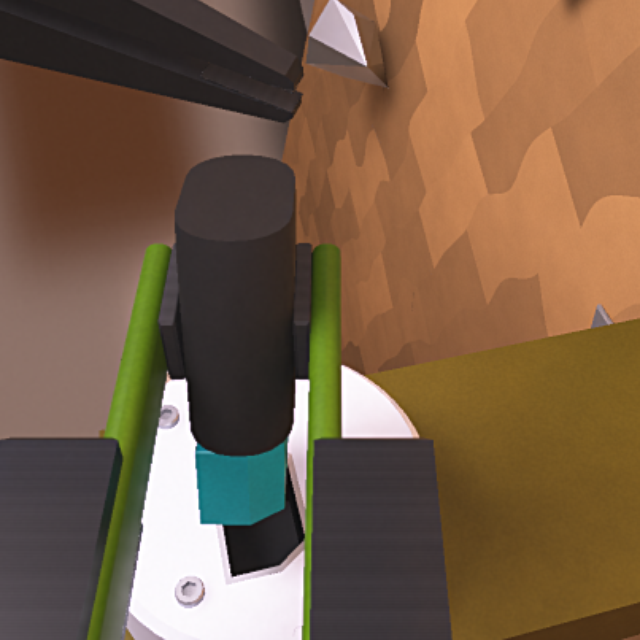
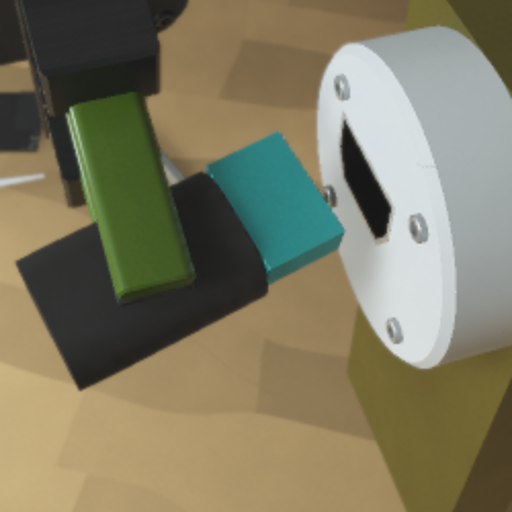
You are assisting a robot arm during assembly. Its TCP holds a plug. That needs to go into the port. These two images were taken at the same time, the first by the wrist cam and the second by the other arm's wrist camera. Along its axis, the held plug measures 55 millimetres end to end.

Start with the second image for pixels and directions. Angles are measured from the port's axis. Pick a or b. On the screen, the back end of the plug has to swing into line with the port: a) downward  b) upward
b
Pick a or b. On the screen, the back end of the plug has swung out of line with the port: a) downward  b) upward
a
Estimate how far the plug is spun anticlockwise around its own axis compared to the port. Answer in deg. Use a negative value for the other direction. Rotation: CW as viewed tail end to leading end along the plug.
-14
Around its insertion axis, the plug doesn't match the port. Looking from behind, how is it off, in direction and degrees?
Clockwise by 14°
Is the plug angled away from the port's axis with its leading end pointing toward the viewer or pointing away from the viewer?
Away
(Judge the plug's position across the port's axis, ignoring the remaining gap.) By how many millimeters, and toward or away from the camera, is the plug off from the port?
1.0 mm toward the camera.
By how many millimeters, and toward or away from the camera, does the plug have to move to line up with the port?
1.0 mm away from the camera.
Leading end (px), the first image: (248, 471)
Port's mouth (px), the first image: (258, 505)
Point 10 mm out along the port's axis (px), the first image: (255, 476)
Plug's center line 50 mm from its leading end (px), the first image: (238, 223)
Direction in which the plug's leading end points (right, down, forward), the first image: [-0.02, 0.87, 0.49]
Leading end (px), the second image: (307, 195)
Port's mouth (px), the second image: (363, 184)
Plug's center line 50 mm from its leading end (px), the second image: (71, 313)
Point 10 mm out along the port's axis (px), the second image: (315, 196)
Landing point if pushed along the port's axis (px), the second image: (364, 182)
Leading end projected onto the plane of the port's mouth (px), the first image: (252, 505)
